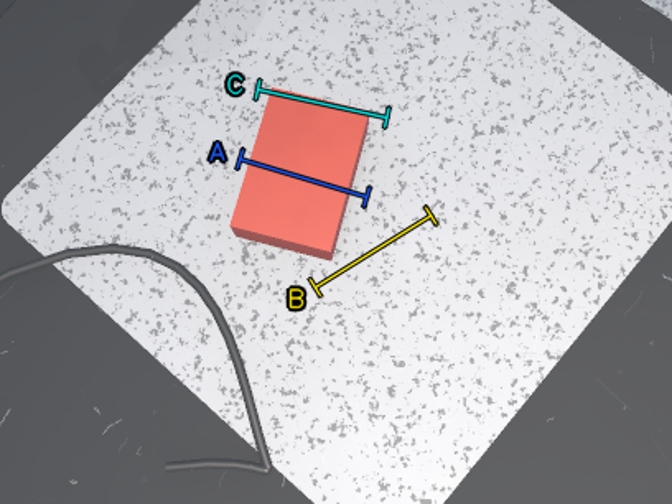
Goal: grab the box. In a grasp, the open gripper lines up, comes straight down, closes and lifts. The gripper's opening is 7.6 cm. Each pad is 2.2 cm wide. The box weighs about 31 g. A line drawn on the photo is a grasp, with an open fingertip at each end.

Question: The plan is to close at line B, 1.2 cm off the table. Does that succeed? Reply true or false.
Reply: false
